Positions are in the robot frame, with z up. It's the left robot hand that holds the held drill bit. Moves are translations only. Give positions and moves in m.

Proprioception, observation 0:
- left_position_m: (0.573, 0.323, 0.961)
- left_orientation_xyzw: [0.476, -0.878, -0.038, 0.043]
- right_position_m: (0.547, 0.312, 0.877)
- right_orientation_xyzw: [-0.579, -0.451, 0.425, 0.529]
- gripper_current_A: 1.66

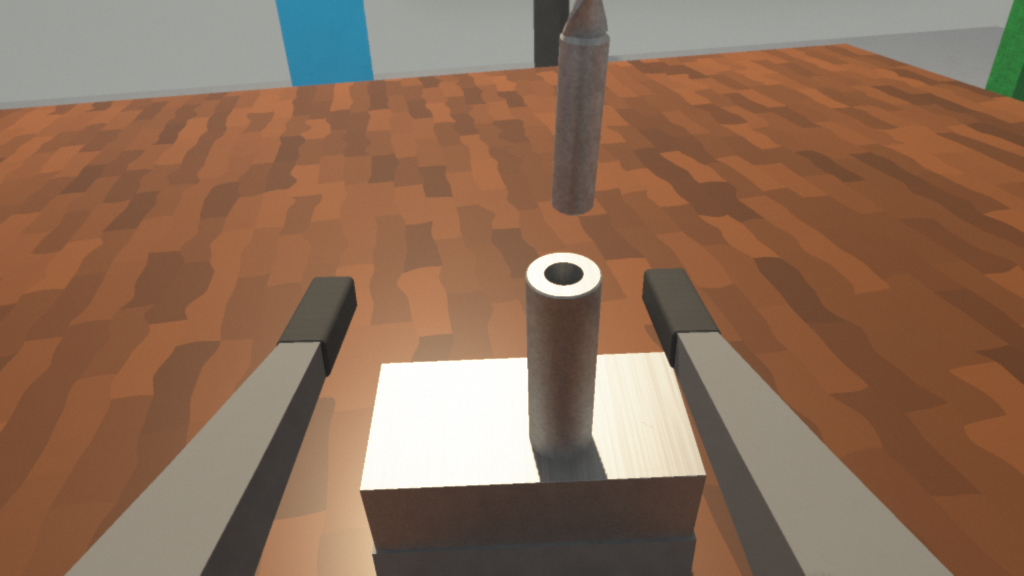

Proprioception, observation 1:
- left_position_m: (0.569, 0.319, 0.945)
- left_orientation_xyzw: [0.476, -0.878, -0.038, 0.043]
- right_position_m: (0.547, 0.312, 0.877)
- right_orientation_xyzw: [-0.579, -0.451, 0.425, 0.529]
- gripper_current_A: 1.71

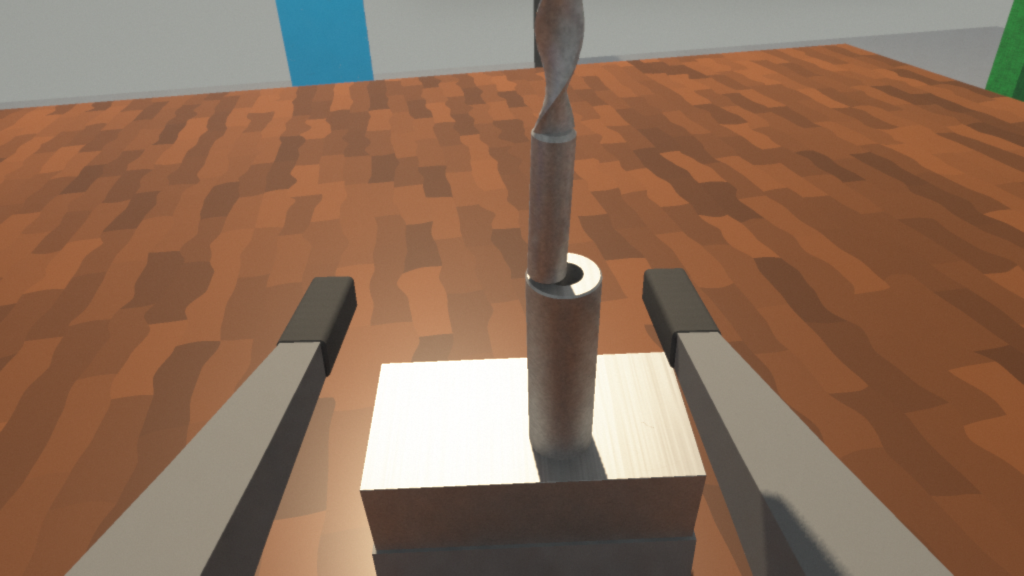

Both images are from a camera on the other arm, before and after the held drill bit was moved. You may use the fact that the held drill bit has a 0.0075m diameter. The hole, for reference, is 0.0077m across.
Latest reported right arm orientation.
[-0.579, -0.451, 0.425, 0.529]

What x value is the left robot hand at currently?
0.569 m

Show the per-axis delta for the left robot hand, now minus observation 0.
(-0.004, -0.004, -0.016)
